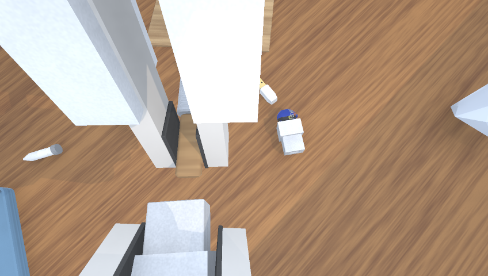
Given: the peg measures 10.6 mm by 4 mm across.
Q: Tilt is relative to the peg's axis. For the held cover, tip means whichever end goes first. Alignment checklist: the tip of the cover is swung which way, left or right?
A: left
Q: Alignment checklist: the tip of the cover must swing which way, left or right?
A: right
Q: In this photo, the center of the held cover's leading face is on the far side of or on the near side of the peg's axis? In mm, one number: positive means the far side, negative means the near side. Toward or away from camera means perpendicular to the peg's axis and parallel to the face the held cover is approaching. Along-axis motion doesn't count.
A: 3.1
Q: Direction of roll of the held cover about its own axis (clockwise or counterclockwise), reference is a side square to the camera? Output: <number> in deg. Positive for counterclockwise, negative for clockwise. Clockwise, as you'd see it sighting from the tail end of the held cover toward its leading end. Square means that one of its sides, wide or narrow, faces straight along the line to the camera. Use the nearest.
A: 16
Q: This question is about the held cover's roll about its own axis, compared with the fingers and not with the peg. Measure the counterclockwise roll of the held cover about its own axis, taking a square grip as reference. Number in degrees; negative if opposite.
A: 9
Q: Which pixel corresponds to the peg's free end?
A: (188, 177)
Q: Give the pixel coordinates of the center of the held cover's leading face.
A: (180, 203)
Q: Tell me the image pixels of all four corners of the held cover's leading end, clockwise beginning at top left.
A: (146, 202), (203, 198), (210, 205), (160, 208)
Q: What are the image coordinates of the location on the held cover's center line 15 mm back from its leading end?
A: (178, 245)
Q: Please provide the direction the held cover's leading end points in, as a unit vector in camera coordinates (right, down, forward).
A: [-0.06, -0.91, 0.41]
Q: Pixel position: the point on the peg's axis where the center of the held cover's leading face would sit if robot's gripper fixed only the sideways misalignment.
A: (186, 202)
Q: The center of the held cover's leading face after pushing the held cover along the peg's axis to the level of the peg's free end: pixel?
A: (182, 178)
